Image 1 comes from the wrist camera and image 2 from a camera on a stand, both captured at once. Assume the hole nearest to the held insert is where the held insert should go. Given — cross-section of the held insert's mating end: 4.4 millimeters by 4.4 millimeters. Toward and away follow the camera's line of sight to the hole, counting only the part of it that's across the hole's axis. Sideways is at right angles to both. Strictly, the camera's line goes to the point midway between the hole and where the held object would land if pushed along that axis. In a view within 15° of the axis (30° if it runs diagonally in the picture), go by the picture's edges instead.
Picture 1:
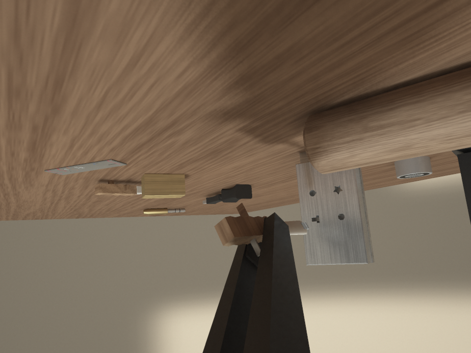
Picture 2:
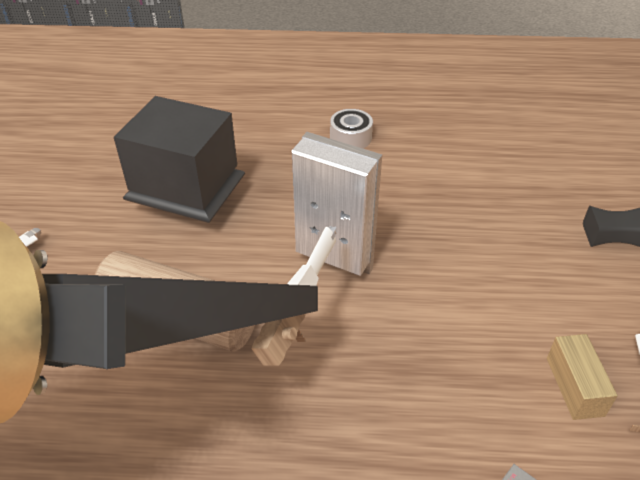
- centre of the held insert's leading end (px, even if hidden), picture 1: [306, 227]
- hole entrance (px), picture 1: [315, 219]
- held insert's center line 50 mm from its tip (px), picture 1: [261, 229]
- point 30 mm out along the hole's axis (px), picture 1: [298, 218]
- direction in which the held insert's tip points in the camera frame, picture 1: [0.63, 0.09, 0.77]
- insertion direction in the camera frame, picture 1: [0.54, 0.11, 0.83]
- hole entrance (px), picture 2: [345, 215]
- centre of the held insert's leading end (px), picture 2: [334, 227]
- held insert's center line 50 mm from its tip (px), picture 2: [294, 302]
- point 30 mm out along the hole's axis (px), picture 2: [317, 254]
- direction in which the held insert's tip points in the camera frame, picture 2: [0.36, -0.66, 0.67]
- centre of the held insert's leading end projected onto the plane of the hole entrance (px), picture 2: [347, 209]
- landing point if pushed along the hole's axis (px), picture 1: [314, 226]
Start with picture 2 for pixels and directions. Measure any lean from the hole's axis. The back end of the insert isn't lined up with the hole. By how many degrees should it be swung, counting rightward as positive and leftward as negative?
-6°
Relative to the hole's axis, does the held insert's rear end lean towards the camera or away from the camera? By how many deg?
towards, 3°
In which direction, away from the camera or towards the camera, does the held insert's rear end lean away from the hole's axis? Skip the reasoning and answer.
towards
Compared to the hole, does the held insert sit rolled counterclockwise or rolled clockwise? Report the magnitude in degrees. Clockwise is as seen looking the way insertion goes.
Can't tell exactly from this view: somewhere between 10° counterclockwise and 46° counterclockwise. A closer look or another angle would help.
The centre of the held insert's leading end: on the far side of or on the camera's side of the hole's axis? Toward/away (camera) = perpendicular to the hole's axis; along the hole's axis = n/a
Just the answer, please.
camera's side
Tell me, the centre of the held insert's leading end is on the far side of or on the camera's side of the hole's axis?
camera's side
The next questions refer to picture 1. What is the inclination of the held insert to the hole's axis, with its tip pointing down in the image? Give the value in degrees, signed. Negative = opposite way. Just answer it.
-1
